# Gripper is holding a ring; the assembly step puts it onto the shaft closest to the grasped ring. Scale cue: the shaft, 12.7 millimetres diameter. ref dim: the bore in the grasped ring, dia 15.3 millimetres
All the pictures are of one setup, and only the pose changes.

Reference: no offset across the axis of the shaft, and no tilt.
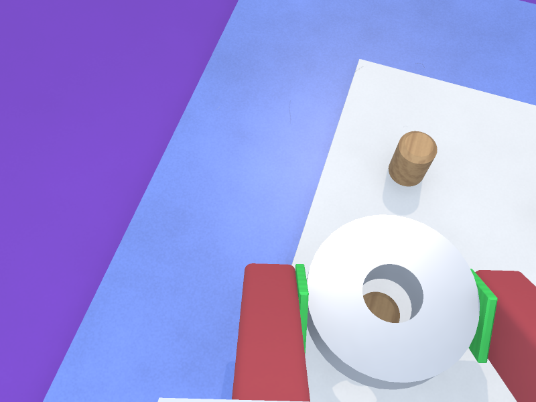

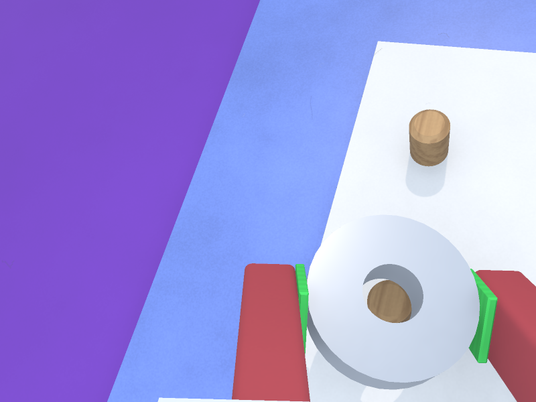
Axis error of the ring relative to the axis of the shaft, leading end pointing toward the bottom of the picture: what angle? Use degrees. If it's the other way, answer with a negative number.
+2
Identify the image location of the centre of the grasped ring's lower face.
[383, 305]
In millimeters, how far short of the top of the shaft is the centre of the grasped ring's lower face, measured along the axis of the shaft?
Hard to tell from nearly end-on: about 0 to 13 mm. A look from the side would settle it.

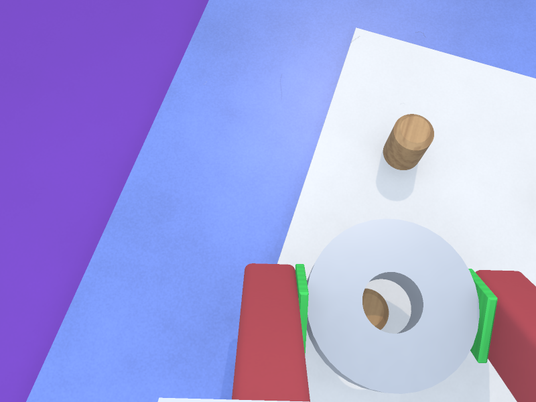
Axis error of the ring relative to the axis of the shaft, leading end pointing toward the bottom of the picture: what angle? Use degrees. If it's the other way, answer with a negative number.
-3
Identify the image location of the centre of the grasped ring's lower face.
[382, 307]
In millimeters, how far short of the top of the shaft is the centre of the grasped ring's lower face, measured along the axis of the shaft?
Hard to tell from nearly end-on: about 0 to 9 mm. A look from the side would settle it.
